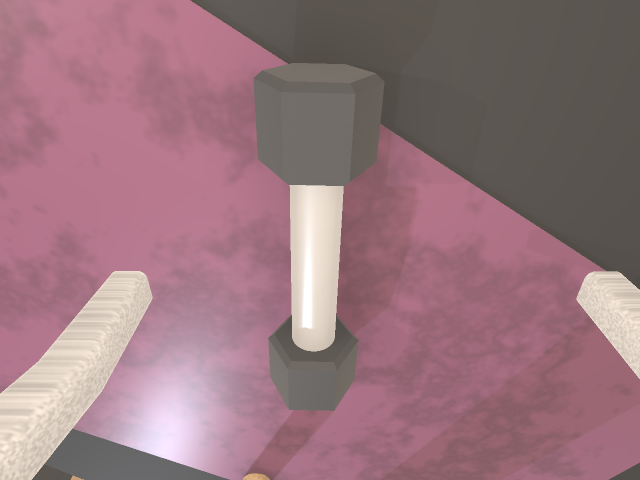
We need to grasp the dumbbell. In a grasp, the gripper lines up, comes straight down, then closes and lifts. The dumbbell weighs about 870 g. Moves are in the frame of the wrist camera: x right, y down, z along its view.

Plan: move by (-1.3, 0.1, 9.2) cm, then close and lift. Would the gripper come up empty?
Yes.

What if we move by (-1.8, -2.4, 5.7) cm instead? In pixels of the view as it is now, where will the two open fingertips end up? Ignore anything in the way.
(163, 208) and (441, 208)

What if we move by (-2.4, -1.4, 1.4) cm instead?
(86, 231) and (464, 231)
